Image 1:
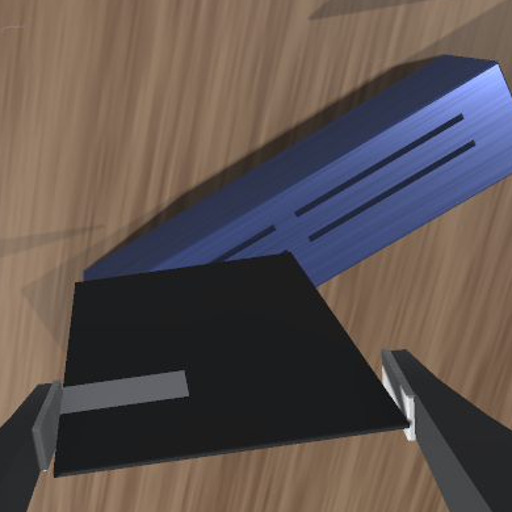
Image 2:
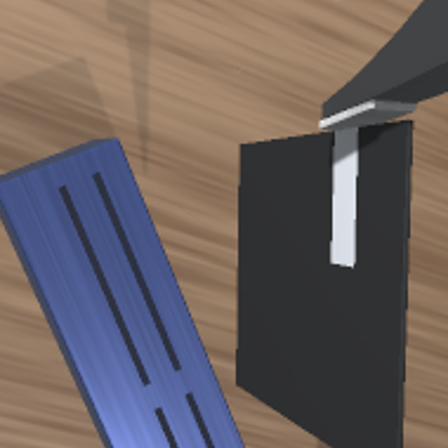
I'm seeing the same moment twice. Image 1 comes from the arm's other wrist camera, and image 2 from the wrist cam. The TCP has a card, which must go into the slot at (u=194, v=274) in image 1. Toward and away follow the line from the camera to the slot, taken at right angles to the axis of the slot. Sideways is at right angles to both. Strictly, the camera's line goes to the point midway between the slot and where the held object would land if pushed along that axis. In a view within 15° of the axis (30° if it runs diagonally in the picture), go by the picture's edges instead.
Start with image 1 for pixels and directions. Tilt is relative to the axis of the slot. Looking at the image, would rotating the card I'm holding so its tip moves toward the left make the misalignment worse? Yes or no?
No
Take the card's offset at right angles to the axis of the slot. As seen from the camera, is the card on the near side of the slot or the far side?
near
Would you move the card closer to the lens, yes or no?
No
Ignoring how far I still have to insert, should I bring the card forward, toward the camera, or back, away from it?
I should bring it back.
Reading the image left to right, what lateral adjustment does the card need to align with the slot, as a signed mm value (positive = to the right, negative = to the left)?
+2 mm
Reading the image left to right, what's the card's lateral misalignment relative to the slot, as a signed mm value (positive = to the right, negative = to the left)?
-2 mm
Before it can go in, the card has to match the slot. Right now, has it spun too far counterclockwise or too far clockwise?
clockwise
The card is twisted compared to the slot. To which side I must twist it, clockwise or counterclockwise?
Counterclockwise
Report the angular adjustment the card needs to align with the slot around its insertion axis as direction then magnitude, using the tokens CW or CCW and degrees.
CCW 23
